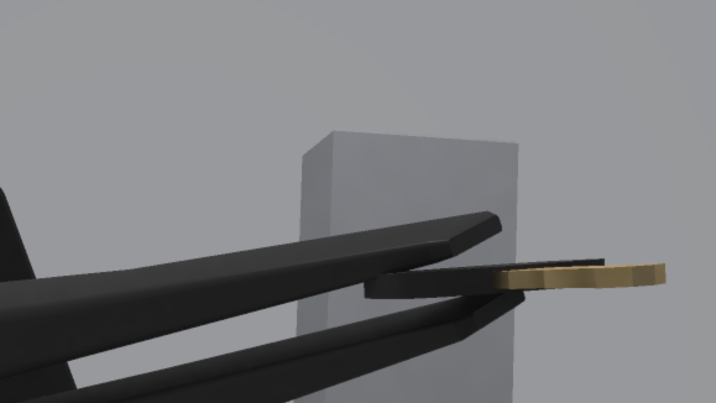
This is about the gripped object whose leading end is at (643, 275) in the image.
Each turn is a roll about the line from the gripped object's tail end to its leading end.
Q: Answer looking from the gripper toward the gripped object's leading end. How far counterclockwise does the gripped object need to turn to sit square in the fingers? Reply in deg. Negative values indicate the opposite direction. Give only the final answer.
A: -16
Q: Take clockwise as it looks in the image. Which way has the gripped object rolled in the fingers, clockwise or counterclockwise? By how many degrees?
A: Clockwise, 16 degrees
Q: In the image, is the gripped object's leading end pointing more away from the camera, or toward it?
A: Toward
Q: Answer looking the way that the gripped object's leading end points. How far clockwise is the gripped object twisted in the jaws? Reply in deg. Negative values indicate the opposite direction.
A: -16
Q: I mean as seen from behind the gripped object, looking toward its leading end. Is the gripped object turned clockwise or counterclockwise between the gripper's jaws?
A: Counterclockwise
